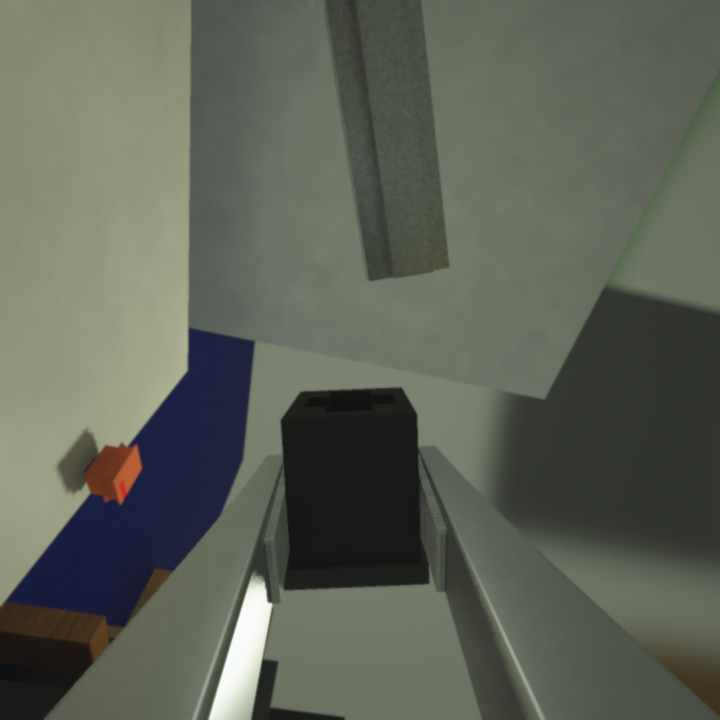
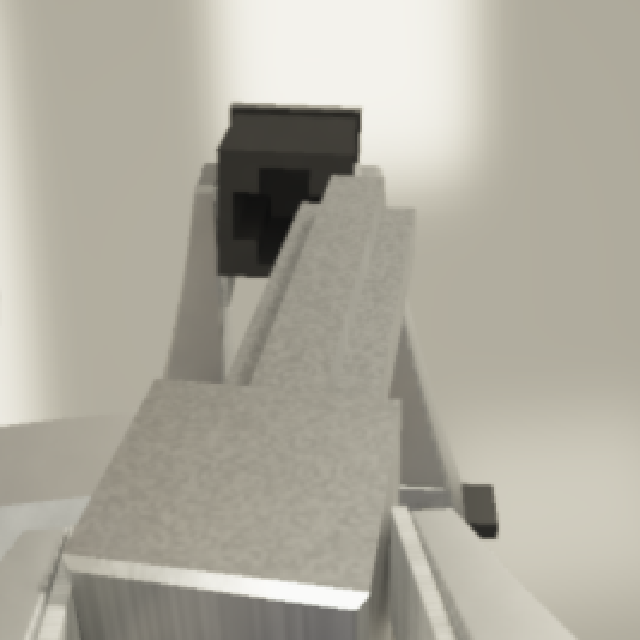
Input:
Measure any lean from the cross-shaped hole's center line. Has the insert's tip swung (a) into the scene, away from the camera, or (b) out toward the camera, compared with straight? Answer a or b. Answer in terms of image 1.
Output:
a
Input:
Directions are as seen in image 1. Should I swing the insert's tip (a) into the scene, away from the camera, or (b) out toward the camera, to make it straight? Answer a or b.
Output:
b
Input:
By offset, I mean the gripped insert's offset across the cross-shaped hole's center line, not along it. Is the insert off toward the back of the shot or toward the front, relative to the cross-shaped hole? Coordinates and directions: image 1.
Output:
Toward the back
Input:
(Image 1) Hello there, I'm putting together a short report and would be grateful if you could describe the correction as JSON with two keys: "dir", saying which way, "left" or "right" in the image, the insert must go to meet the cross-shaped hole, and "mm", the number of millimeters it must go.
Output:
{"dir": "left", "mm": 15.1}
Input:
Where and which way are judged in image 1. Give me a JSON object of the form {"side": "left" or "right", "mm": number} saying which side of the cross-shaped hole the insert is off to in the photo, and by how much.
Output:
{"side": "right", "mm": 15.1}
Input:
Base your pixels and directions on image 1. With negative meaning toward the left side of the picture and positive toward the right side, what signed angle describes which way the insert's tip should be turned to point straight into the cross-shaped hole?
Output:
-7°
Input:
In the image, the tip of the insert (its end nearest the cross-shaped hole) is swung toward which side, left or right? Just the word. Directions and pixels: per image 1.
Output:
right
